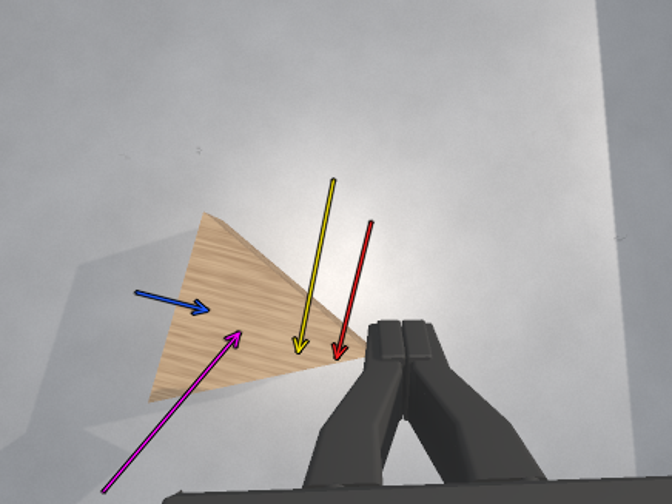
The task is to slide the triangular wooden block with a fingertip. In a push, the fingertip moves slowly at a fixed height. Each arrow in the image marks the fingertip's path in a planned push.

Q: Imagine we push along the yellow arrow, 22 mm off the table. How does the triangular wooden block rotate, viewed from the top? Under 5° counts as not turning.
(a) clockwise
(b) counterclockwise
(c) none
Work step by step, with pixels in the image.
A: The push goes from [333, 180] to [298, 351].
In the image, it goes mostly down.
The center of mass is at [249, 318].
The push's line passes right of the center of mass.
Pushing down, right of the center of mass, turns it clockwise.
Answer: a
